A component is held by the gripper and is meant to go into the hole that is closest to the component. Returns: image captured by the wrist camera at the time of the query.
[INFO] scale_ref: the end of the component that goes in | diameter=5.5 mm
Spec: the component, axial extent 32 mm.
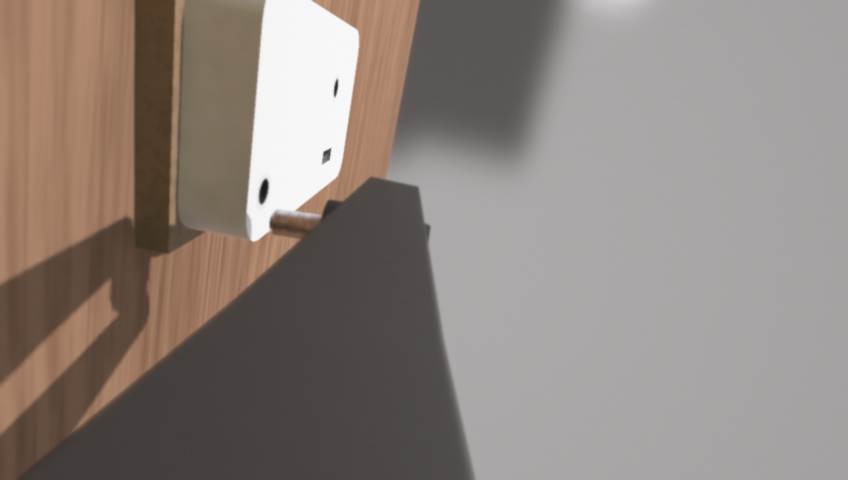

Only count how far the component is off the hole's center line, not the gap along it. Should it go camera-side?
No.

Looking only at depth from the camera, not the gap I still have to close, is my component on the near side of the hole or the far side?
It's on the near side.

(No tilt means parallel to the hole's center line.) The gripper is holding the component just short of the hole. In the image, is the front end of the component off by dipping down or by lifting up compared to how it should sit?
down

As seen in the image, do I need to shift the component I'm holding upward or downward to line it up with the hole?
upward

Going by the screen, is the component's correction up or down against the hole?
The correction is up on the screen.

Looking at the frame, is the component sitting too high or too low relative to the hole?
Too low
